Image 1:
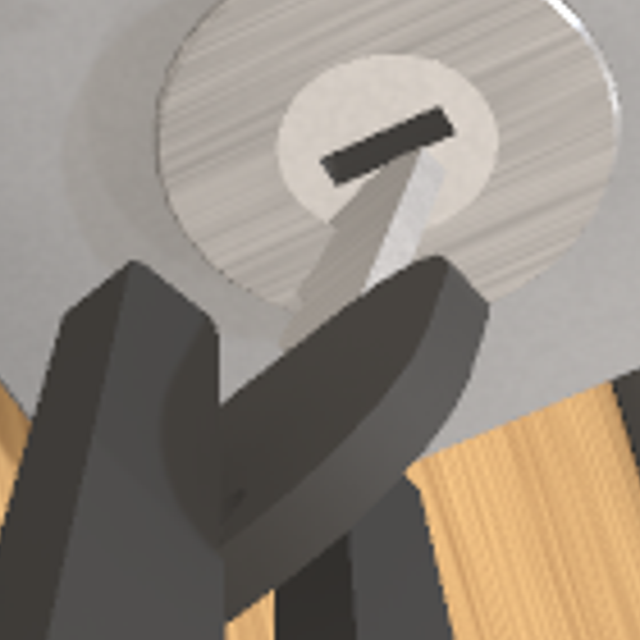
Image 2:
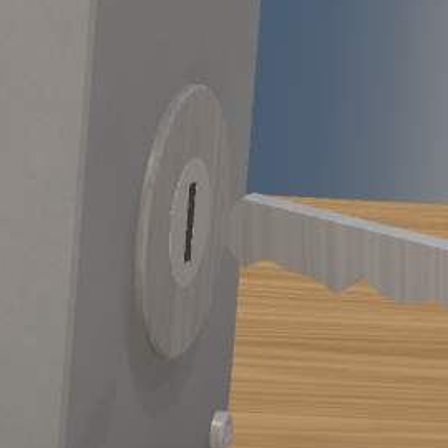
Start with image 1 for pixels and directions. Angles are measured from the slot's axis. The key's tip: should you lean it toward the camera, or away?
toward
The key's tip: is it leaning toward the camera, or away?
away
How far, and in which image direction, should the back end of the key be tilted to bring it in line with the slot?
10° to the right
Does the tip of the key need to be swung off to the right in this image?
No.
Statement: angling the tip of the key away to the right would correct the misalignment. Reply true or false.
false
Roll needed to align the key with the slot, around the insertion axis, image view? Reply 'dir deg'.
cw 16
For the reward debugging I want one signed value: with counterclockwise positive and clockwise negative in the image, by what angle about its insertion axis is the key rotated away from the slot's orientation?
16°
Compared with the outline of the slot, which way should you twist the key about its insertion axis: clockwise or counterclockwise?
Twist it clockwise.
